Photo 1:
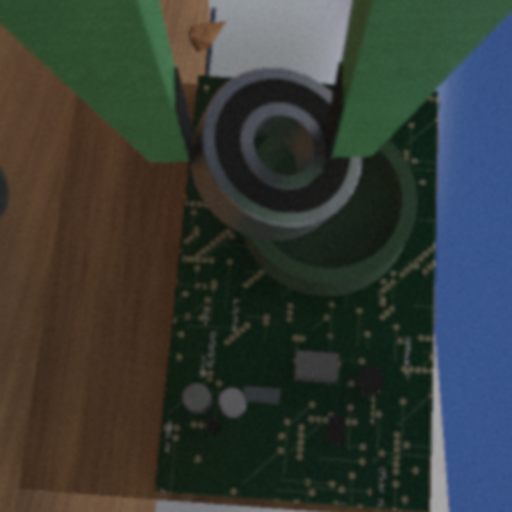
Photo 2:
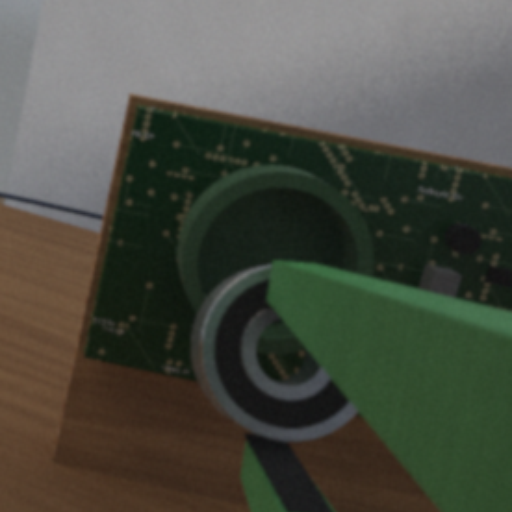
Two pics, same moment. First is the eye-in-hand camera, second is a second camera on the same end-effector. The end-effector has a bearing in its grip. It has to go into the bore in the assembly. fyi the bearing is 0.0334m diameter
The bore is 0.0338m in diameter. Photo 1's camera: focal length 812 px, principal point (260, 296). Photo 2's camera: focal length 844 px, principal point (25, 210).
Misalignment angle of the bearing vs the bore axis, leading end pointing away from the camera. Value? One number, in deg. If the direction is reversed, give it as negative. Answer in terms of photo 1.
0
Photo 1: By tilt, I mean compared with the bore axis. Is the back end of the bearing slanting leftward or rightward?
It slants rightward.
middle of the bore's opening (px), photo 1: (328, 197)
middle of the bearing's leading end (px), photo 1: (268, 164)
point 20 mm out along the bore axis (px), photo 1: (336, 160)
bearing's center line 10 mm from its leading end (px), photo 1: (283, 145)
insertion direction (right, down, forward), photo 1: [0.00, 0.25, 0.97]
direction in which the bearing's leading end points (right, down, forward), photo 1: [-0.29, 0.21, 0.93]
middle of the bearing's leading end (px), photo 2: (274, 348)
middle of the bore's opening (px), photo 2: (277, 264)
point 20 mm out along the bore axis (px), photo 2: (297, 290)
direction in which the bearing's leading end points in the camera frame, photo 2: [0.02, 0.11, 0.99]
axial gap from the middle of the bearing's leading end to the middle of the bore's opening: 15.5 mm
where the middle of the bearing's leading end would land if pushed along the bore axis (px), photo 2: (260, 324)
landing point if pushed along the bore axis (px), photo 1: (267, 192)
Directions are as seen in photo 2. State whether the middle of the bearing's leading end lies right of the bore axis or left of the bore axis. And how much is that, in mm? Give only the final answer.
left, 2.8 mm
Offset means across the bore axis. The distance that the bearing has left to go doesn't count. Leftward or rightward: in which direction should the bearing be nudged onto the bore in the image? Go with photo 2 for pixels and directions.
Rightward
